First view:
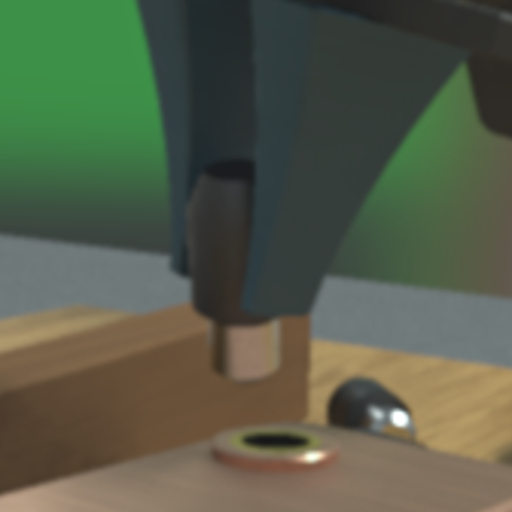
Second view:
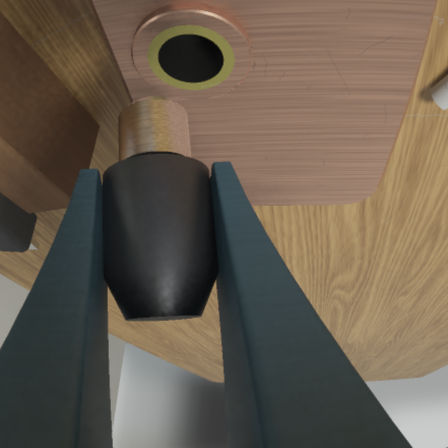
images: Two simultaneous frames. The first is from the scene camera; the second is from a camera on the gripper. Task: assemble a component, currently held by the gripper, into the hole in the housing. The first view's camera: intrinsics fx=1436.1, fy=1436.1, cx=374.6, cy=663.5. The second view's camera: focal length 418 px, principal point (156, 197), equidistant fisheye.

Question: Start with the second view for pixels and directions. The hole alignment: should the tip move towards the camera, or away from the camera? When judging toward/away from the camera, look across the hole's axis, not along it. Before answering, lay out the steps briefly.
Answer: The second view: tip at (152, 109), hole at (190, 59)
The first view: tip at (245, 373), hole at (275, 441)
Let g be the gap along the axis, d the offset away from the second view's camera, and s the offset to the right in the second view
s ≈ -6.1 mm
In the second view it looks 10.2 mm out along the axis: 0.66 g + 0.75 d + 0.04 s = 10.2
In the first view it looks 12.6 mm out along the axis: 0.97 g - 0.14 d - 0.21 s = 12.6
Solving: g = 12.1 mm, d = 3.2 mm
So: Towards
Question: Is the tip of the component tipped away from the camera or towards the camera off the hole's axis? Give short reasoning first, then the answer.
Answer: If it were straight, the component would be seen about 49° from end-on
It's seen about 58° from end-on
Its rear end leans 58 - 49 = 9° away from the camera, so its tip points towards the camera
So: Towards
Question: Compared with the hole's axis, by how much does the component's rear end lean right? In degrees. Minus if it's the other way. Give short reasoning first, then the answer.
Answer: Tip at (152, 109)
30 mm back along its center line: (160, 267)
If it were straight, that would be at (127, 257)
The difference has a component of 34.0 px right
At about 6.29 px/mm, that's 34.0 / 6.29 = 5.4 mm
Its rear end leans asin(5.4 / 30) = 10° that way, so its tip points left
So: 10
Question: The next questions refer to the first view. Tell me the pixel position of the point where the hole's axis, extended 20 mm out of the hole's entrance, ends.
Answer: (277, 336)
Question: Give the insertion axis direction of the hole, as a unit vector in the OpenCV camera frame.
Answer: [-0.04, 0.92, 0.40]
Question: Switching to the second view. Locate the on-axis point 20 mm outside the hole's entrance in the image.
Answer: (182, 136)
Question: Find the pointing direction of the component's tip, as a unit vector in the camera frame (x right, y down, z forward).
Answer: [-0.05, -0.94, 0.34]
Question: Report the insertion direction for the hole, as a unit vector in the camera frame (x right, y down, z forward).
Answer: [0.12, -0.86, 0.49]
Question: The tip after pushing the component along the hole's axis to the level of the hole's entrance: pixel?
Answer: (159, 66)
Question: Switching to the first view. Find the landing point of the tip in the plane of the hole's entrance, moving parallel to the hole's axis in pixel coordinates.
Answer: (244, 436)
